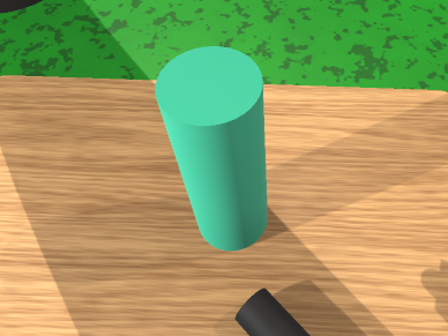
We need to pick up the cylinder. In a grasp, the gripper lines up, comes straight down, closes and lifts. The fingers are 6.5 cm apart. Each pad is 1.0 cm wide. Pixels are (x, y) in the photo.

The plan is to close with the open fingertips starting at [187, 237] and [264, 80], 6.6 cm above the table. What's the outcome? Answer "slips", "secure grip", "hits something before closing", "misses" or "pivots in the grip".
secure grip
